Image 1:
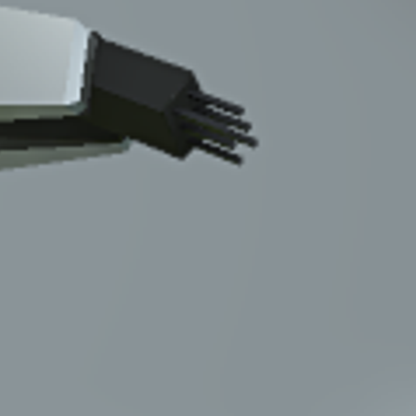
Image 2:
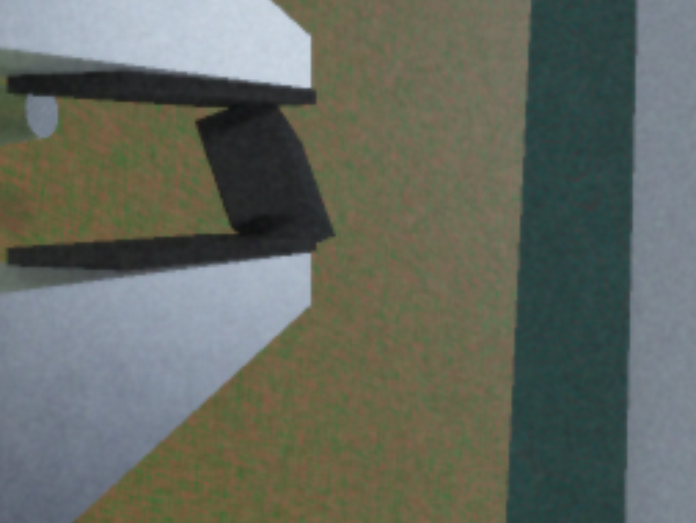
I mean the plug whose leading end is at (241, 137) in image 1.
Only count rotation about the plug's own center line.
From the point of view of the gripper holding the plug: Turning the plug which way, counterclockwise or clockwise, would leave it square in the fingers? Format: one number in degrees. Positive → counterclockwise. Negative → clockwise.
-21

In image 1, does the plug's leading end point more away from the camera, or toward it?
toward

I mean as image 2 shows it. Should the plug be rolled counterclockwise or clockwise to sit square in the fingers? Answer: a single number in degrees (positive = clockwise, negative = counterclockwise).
+21

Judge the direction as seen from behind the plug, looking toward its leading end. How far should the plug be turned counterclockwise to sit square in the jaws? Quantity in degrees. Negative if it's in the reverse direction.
-21

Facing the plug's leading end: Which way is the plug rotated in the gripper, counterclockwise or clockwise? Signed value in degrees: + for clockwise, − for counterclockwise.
+21
